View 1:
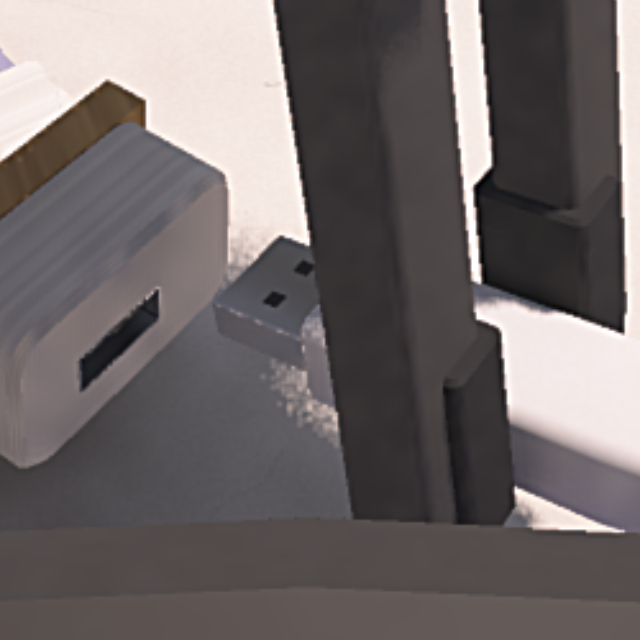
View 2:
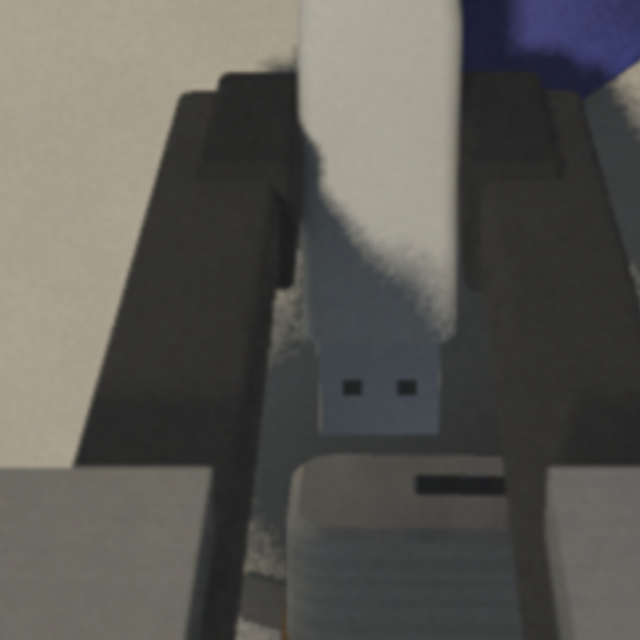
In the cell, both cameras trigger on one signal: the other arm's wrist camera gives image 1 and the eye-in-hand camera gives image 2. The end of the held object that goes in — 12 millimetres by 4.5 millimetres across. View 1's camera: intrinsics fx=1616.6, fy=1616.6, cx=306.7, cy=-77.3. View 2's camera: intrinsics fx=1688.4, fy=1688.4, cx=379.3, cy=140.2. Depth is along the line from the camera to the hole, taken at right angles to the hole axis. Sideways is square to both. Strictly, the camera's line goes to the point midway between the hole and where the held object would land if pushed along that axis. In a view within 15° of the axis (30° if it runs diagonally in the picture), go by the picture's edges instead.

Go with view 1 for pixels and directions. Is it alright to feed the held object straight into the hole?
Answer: Not yet. Tilt the held object's rear end 7° down in the image and 9° farther from the camera, pivoting on its tip. Move the held object 11.6 mm down in the image and 1.0 mm closer to the camera. Then push it straight in.
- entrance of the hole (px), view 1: [120, 338]
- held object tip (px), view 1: [248, 283]
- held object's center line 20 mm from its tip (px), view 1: [410, 347]
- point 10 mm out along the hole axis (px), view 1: [194, 385]
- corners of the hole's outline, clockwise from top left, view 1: [80, 360], [158, 287], [158, 317], [81, 390]
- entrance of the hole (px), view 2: [475, 485]
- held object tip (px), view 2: [379, 424]
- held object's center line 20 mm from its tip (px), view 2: [379, 246]
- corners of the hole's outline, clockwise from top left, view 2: [416, 475], [532, 477], [536, 496], [417, 494]
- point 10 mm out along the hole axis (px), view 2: [477, 395]
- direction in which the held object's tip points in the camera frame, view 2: [0.00, 0.92, 0.40]
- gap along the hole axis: 9.0 mm
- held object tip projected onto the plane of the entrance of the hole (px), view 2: [378, 507]
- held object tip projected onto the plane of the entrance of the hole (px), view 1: [182, 243]

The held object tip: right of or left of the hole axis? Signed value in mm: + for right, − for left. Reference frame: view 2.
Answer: -9.9

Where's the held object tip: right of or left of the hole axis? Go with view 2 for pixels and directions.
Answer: left
